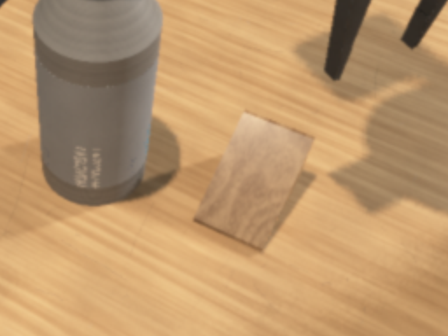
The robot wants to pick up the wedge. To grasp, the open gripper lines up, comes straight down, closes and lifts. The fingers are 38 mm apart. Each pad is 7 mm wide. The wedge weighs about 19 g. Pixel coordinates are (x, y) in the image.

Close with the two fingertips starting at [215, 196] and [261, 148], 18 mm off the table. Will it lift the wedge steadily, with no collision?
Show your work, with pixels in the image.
Way in: a finger hits the wedge at [264, 126].
Answer: No
